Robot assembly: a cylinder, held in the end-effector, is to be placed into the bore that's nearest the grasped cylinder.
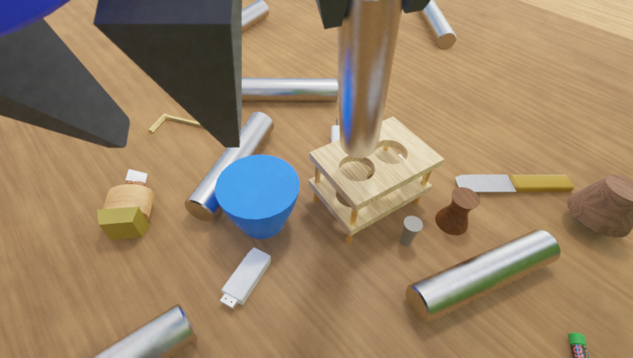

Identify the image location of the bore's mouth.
(357, 167)
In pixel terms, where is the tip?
(359, 141)
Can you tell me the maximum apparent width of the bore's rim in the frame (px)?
36 px
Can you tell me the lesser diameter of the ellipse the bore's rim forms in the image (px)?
26 px
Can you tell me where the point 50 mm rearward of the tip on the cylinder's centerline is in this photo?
(362, 98)
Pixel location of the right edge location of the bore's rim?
(375, 170)
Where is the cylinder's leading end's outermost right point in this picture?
(376, 144)
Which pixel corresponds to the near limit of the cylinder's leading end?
(356, 157)
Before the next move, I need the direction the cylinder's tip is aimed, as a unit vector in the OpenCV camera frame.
[0.07, 0.42, 0.91]
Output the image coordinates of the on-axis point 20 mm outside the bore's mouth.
(360, 149)
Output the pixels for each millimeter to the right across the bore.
1.3
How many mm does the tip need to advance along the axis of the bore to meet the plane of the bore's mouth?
26.4 mm
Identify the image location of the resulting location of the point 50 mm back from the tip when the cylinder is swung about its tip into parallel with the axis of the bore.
(369, 81)
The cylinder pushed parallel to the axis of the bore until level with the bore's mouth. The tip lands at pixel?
(354, 166)
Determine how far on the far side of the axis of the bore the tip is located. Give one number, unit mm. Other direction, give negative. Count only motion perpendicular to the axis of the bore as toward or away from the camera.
+0.3
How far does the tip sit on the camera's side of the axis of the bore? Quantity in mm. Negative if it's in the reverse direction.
-0.3
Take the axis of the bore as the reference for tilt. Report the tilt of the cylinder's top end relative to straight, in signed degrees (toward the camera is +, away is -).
+17.2°
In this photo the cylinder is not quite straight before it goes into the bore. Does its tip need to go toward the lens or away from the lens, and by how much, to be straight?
Toward the lens, 17.2°
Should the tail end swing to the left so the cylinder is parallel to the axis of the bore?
no
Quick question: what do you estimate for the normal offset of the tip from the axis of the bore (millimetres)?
2.0 mm
